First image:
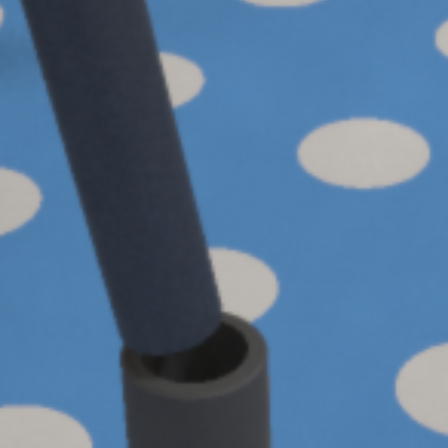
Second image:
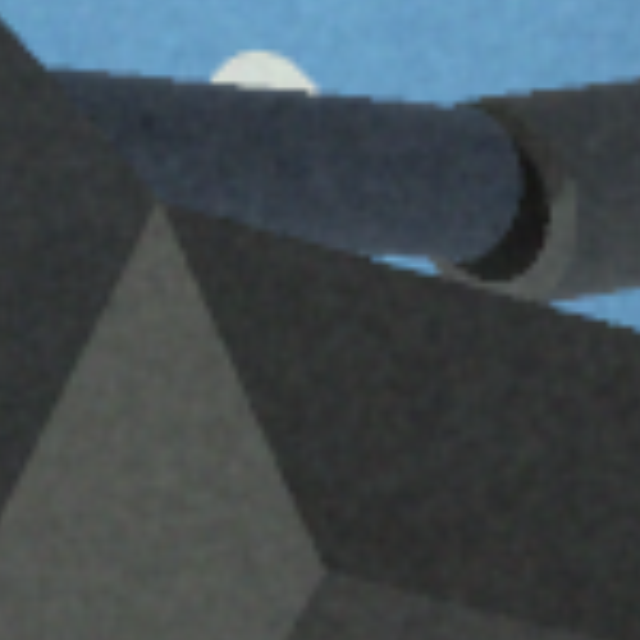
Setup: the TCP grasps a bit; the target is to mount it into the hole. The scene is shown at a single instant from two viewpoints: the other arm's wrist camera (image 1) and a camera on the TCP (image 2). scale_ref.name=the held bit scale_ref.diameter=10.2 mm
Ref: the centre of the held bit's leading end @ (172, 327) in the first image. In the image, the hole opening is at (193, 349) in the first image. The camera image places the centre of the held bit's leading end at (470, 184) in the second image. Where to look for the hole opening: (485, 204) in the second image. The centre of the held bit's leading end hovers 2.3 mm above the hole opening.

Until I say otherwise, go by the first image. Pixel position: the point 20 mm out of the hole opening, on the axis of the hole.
(183, 170)
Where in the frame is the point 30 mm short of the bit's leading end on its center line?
(99, 59)
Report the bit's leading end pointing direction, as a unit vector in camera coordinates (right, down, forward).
[0.18, 0.76, 0.63]
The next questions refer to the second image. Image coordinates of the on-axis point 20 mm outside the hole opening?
(252, 238)
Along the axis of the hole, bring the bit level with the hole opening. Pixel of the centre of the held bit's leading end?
(496, 180)
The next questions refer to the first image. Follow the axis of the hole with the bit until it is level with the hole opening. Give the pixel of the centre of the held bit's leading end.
(174, 347)
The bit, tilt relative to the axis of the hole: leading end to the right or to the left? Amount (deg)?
Right, 9.1 deg
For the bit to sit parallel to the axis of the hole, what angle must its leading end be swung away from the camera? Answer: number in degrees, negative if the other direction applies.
-2.3
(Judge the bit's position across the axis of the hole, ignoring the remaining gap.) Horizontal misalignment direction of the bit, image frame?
left
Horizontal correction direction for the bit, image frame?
right
